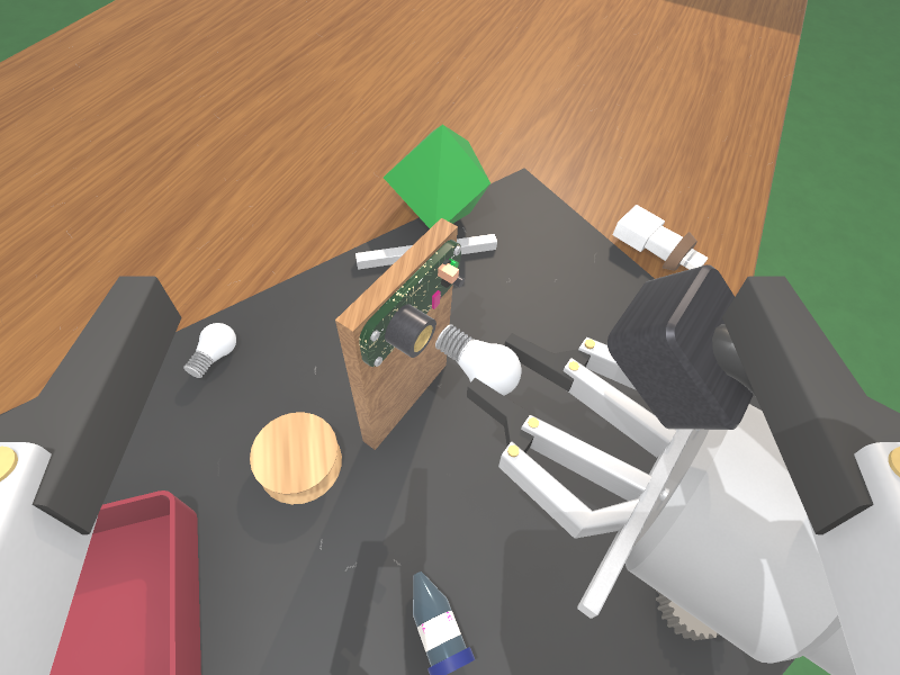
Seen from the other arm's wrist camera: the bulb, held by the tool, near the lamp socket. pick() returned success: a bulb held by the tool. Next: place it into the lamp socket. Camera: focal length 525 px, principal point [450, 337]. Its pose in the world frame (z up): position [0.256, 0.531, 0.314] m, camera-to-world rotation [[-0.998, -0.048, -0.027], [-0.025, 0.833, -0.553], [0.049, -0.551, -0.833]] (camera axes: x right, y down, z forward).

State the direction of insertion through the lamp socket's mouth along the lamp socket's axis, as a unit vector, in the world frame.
[0.83, -0.55, 0.00]

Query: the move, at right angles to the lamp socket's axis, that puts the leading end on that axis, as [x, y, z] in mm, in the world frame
[2.1, 3.2, -6.1]

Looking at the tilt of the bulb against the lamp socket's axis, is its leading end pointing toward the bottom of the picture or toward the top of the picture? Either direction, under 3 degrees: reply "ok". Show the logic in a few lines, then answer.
Leading end at [443, 335]
30 mm back along its center line: [495, 371]
If it were straight, that would be at [497, 368]
The difference has a component of 2.8 px toward the bottom of the picture
At about 2.19 px/mm, that's 2.8 / 2.19 = 1.3 mm
Its rear end leans asin(1.3 / 30) = 2° that way, so its leading end points toward the top of the picture
=> ok

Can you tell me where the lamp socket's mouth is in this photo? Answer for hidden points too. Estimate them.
[423, 338]

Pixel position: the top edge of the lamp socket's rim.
[431, 325]

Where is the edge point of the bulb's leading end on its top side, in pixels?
[451, 324]

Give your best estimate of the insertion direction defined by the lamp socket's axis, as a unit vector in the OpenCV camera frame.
[-0.82, -0.50, 0.28]

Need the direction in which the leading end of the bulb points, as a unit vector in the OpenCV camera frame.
[-0.80, -0.54, 0.27]

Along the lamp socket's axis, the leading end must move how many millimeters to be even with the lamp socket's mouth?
9.1 mm

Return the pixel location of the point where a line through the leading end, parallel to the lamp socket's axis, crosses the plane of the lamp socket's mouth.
[428, 326]
